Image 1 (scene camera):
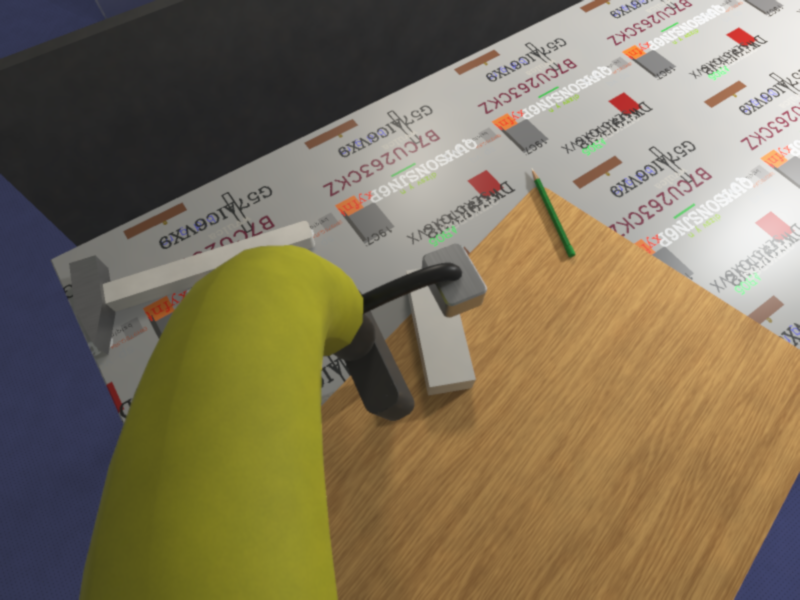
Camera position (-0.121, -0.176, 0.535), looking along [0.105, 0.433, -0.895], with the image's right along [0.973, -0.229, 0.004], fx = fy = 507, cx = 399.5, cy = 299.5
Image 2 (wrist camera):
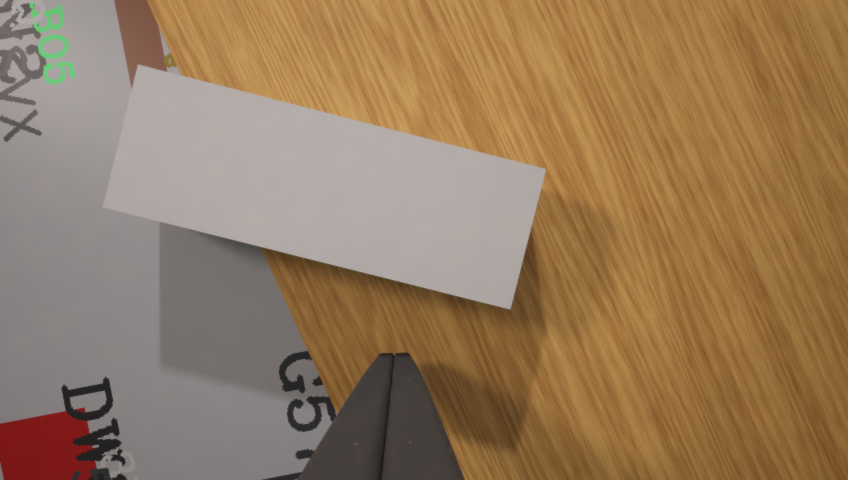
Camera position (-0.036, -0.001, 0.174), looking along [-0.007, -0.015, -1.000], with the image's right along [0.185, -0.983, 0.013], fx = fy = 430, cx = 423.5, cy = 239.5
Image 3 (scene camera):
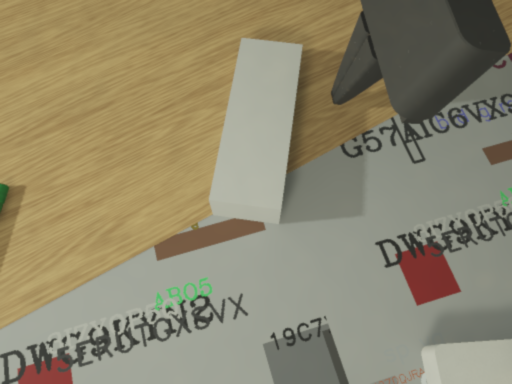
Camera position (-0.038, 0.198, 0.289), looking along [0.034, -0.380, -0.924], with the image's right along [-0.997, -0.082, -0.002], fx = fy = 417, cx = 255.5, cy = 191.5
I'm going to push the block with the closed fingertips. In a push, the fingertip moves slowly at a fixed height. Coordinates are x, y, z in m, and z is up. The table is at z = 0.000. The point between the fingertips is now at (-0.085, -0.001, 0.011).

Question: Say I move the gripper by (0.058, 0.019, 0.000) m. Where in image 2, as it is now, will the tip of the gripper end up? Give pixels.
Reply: (372, 202)

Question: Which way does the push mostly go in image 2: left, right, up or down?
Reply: up

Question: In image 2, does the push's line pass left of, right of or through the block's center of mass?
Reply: Right of it

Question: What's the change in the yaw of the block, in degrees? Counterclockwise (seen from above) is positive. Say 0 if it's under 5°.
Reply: 18
